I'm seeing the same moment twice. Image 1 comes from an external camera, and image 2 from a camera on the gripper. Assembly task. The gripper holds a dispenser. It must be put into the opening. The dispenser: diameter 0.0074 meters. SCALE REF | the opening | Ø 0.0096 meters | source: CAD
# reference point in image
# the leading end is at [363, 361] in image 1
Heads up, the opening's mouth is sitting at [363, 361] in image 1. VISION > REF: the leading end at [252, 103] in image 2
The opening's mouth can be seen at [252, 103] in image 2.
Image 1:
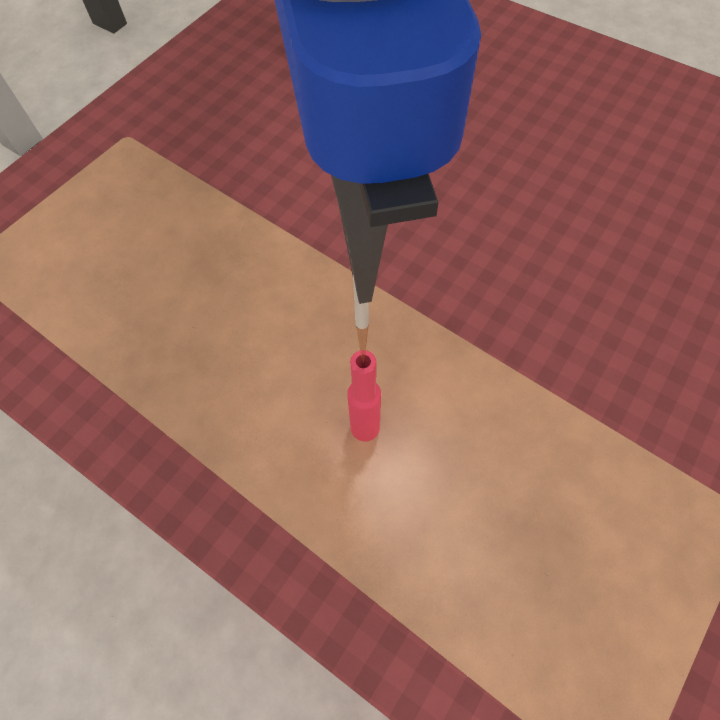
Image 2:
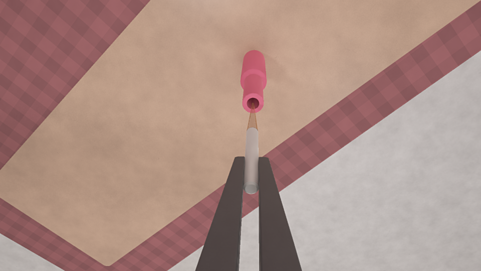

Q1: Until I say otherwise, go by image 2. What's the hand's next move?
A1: It's lined up and straight, so slide it straight in.
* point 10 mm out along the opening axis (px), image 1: [363, 354]
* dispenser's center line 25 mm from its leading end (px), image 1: [362, 342]
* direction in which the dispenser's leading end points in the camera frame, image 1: [0.02, 0.45, 0.89]
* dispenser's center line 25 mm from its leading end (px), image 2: [252, 117]
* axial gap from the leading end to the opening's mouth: 0.2 mm
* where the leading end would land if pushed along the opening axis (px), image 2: [252, 103]
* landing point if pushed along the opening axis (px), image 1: [363, 361]
